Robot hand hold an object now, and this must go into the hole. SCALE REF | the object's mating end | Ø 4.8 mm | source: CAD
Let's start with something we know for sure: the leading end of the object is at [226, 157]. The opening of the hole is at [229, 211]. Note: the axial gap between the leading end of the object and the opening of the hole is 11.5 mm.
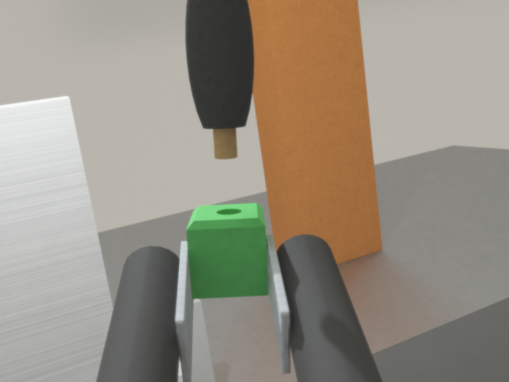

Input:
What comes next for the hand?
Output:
It's lined up and straight, so guide it straight in.
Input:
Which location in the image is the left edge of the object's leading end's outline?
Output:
[214, 158]
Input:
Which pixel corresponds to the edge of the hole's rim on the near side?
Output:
[229, 214]
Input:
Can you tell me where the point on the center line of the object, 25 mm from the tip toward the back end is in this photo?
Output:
[218, 32]
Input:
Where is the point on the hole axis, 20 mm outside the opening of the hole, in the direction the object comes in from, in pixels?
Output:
[223, 116]
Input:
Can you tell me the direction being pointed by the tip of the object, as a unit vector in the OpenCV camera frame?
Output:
[0.05, 0.98, 0.21]
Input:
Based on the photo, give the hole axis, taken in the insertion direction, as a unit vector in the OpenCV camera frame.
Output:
[0.05, 0.98, 0.21]
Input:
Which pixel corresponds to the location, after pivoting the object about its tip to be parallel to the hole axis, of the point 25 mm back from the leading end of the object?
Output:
[218, 32]
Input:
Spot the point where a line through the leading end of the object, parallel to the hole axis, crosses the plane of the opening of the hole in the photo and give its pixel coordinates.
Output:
[229, 211]
